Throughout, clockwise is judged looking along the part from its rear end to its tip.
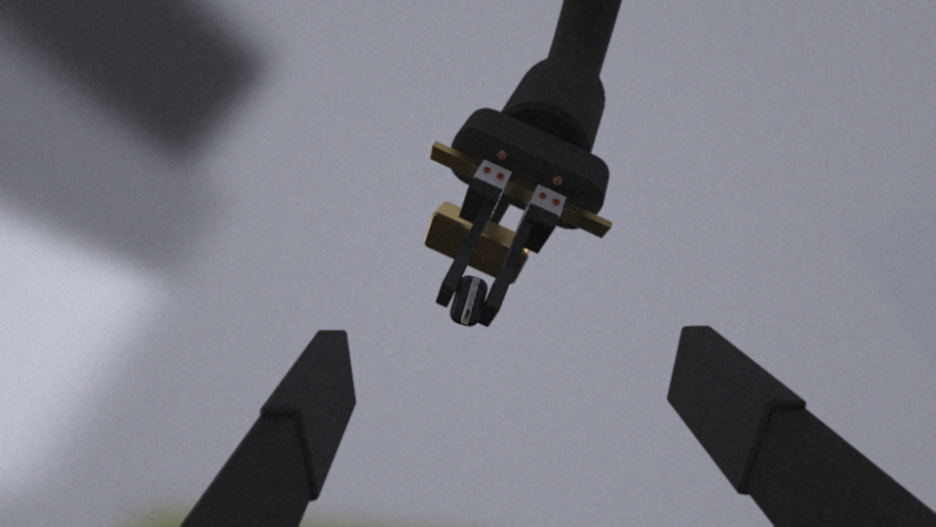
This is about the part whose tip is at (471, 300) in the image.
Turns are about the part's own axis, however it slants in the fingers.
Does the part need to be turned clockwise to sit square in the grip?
no

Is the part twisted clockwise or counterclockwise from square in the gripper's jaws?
clockwise
